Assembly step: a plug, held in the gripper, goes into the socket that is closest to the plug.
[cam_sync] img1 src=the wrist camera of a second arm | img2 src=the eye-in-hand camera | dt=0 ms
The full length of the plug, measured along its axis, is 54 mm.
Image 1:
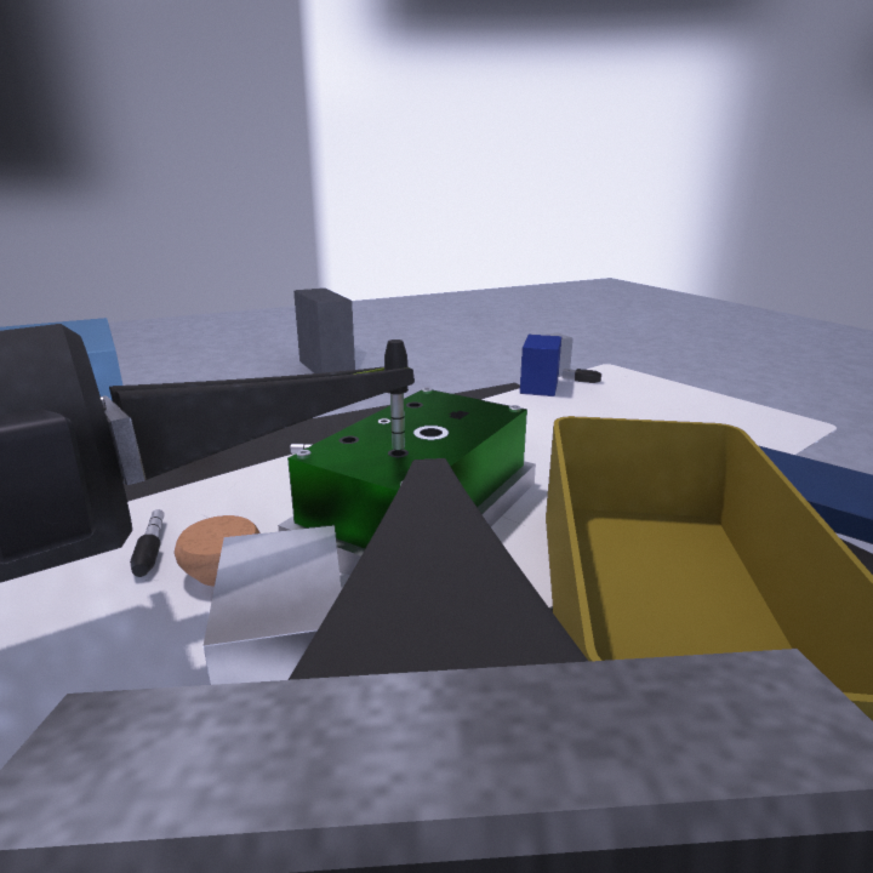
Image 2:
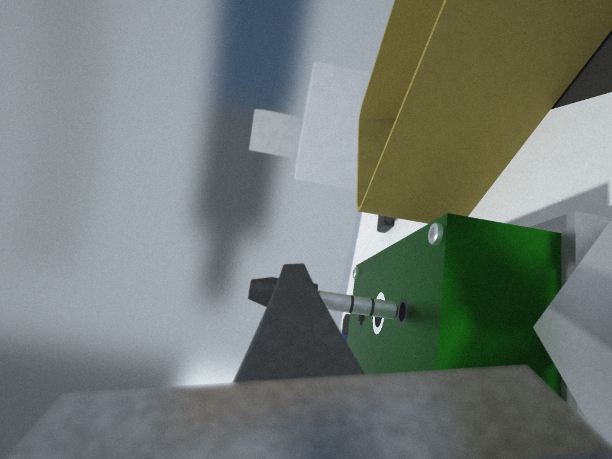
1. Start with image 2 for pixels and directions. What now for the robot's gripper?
It's lined up and straight, so push it straight in.
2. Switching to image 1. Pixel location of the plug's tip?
[398, 448]
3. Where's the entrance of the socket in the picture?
[398, 453]
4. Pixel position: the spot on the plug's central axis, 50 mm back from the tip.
[395, 349]
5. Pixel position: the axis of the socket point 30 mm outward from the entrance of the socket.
[396, 395]
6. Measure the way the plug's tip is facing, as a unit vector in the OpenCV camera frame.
[-0.01, 0.92, 0.38]
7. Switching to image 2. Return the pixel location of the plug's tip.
[396, 310]
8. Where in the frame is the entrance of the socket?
[402, 312]
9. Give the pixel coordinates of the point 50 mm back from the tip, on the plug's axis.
[260, 290]
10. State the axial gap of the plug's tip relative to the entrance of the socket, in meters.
0.002 m
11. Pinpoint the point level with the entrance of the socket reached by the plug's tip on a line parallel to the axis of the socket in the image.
[402, 311]
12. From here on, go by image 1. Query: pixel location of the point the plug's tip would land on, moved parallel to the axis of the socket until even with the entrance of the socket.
[398, 453]
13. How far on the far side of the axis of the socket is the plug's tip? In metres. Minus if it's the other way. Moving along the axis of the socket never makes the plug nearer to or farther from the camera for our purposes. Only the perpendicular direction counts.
0.000
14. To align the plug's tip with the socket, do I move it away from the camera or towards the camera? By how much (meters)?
0.000 m
